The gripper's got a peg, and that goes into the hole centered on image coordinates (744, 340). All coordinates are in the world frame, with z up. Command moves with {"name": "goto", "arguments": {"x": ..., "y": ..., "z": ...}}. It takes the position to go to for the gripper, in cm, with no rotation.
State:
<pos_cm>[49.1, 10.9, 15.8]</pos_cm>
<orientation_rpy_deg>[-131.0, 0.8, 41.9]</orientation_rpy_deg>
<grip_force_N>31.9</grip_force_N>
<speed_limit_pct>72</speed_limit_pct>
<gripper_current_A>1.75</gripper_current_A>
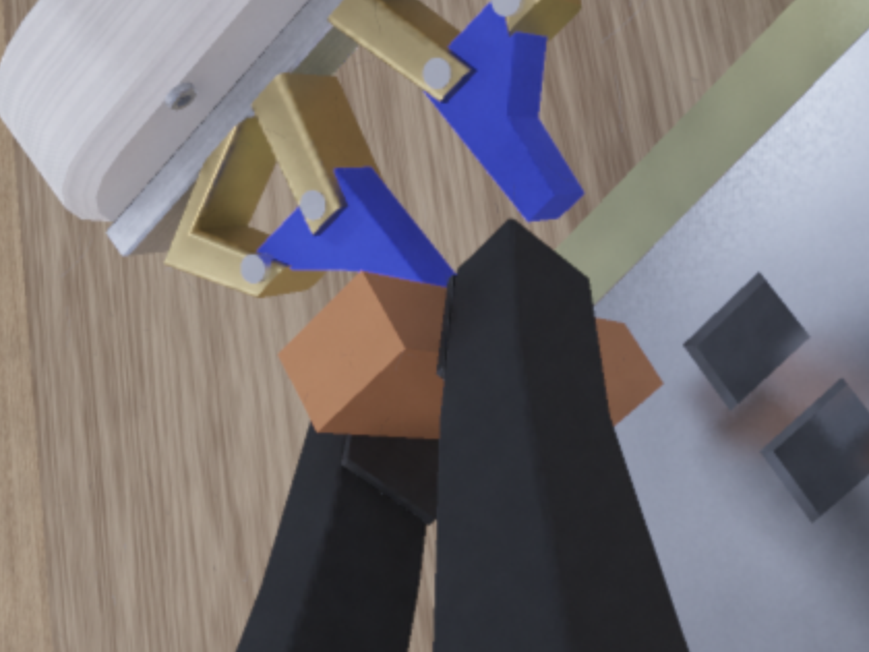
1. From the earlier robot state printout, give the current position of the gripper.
[49.1, 10.9, 15.8]

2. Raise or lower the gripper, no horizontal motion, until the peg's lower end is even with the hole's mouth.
{"name": "goto", "arguments": {"x": 49.1, "y": 10.9, "z": 14.0}}

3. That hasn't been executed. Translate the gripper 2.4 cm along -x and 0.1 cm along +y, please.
{"name": "goto", "arguments": {"x": 46.7, "y": 11.0, "z": 15.8}}
